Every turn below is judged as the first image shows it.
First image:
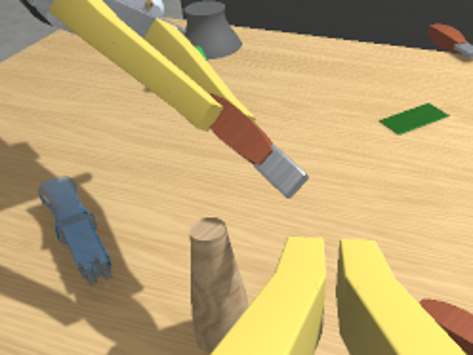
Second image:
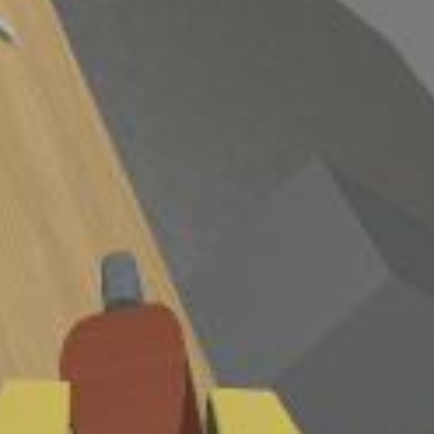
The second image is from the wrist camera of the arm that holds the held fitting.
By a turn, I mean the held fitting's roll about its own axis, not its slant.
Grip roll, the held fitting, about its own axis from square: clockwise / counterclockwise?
Clockwise
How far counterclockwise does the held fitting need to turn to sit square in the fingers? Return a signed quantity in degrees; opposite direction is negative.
15
